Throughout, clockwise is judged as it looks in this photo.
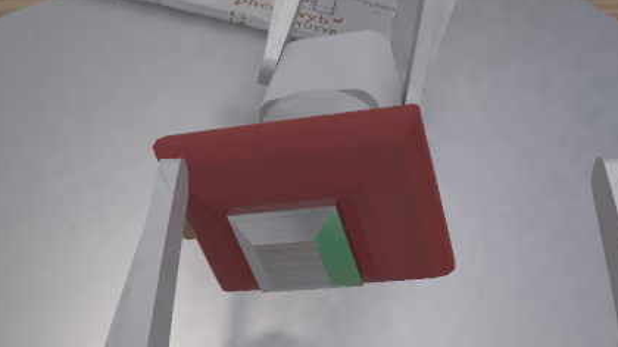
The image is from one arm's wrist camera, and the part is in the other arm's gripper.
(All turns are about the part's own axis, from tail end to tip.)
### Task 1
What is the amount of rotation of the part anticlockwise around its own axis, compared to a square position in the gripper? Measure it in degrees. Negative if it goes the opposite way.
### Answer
28
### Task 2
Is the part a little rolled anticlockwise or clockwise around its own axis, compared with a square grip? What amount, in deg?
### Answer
Anticlockwise, 28 degrees
